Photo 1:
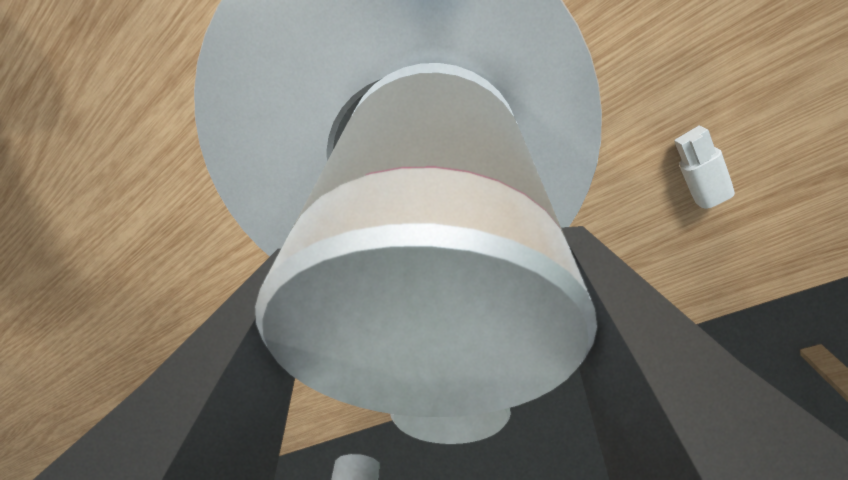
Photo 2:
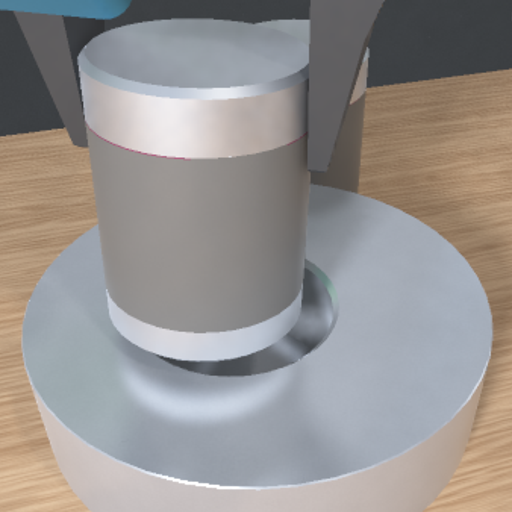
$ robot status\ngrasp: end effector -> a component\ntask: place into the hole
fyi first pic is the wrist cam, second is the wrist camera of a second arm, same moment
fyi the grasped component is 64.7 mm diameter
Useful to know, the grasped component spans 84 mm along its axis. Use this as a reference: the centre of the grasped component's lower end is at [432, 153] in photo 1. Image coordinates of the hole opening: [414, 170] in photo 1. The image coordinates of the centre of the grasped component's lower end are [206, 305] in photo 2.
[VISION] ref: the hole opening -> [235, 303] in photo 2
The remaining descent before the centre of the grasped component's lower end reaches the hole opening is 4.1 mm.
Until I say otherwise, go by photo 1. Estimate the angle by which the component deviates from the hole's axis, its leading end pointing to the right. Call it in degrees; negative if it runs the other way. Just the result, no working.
0.4
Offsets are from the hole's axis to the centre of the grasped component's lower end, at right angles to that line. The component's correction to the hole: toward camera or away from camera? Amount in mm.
Away from camera, 9.2 mm.
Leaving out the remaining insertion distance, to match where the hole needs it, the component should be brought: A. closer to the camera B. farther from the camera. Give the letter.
B
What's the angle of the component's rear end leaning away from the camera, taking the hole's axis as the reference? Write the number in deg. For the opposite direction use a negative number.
5.5
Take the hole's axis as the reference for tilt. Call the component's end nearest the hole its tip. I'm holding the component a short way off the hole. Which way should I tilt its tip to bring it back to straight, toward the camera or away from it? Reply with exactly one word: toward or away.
away
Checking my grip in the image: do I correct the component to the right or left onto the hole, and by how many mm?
Left, 6.6 mm
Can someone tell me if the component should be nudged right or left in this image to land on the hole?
It should be nudged left.
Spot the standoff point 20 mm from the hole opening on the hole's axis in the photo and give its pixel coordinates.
[411, 193]
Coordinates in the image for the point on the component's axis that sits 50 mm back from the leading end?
[428, 240]
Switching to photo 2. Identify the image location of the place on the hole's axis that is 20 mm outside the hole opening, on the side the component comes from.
[233, 256]
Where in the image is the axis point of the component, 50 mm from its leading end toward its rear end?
[202, 168]
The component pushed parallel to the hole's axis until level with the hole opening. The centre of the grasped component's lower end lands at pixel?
[207, 314]
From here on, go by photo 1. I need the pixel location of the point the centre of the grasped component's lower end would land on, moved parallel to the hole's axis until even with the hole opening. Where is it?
[432, 149]
